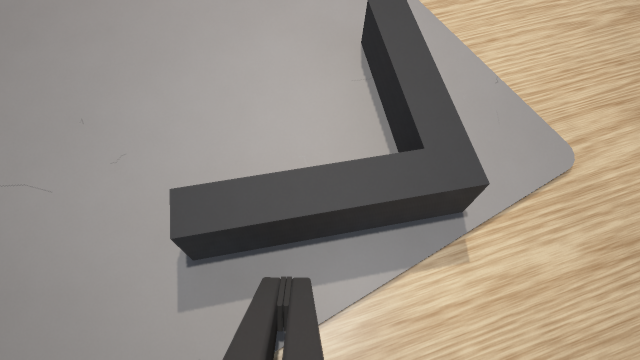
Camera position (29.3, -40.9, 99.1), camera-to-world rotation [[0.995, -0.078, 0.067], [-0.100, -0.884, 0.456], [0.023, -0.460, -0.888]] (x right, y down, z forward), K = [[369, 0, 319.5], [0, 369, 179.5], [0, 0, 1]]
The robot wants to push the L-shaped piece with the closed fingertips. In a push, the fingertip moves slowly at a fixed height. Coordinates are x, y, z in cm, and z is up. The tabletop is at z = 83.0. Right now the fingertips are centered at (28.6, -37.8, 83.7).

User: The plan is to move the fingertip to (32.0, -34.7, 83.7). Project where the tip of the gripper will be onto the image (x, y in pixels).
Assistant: (359, 210)

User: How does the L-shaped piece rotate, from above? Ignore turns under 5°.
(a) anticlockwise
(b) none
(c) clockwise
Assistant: b

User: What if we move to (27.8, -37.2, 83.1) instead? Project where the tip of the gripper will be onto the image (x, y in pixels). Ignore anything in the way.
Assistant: (268, 278)
